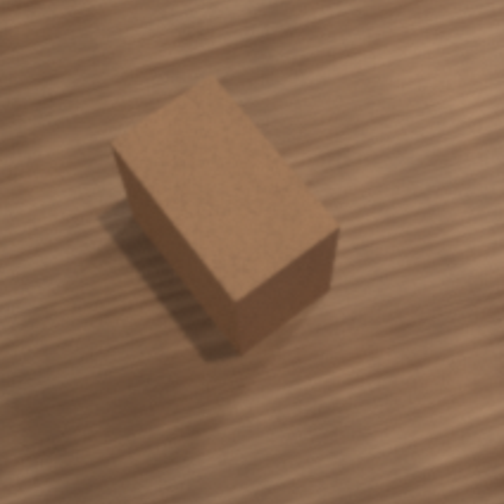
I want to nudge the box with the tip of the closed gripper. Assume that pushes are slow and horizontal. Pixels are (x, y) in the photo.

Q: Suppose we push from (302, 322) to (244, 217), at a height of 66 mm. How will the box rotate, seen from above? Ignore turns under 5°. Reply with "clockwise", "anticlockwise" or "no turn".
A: no turn
